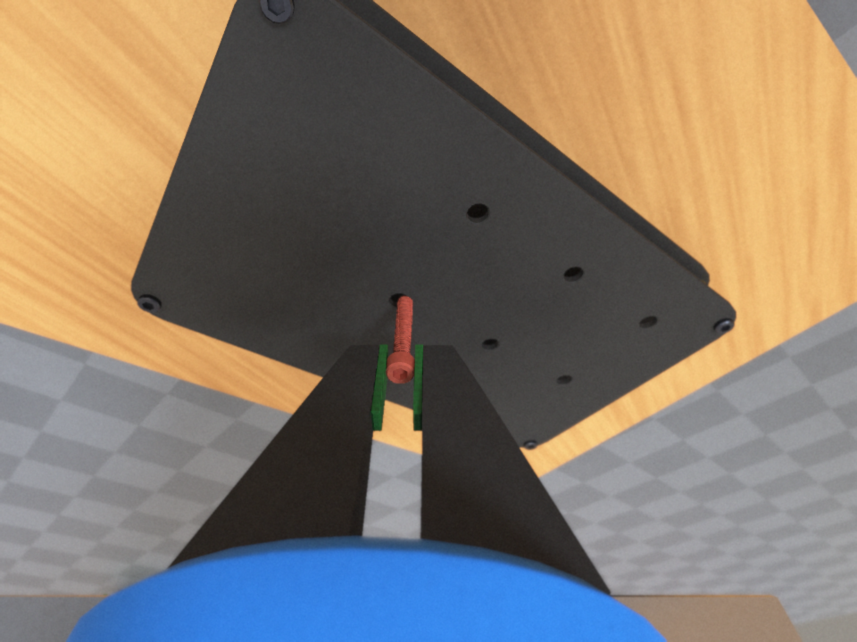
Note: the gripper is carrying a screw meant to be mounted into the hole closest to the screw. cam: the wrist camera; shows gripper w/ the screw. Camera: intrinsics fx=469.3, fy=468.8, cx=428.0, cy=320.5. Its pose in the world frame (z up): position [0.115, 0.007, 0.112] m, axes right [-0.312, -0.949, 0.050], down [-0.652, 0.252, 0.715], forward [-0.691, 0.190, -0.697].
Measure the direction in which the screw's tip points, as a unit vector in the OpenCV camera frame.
[0.00, -0.59, 0.81]
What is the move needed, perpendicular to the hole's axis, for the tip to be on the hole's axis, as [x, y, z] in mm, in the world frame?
[0.6, 1.6, 0.0]
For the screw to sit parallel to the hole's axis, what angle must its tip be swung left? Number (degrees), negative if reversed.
3
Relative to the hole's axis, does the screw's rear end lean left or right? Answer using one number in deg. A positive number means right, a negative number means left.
-3
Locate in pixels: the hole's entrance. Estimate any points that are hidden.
(398, 301)
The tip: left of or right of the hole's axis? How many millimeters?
1.7 mm right
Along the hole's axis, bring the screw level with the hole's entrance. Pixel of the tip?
(405, 300)
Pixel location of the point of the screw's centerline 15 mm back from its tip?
(402, 337)
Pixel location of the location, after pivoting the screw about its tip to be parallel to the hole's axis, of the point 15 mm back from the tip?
(406, 345)
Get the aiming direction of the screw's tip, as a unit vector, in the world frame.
[-0.18, 0.01, -0.98]
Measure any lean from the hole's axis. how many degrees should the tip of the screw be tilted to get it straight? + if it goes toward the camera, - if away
+10°
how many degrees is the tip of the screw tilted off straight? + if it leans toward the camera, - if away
-10°
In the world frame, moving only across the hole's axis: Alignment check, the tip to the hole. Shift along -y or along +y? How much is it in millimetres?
1.6 mm +y
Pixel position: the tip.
(405, 302)
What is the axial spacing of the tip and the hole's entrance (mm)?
0.5
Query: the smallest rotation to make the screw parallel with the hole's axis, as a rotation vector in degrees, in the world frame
[0, -10, 0]
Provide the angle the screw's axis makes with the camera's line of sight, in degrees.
34
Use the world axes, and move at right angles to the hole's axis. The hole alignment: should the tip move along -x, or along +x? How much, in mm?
0.6 mm +x
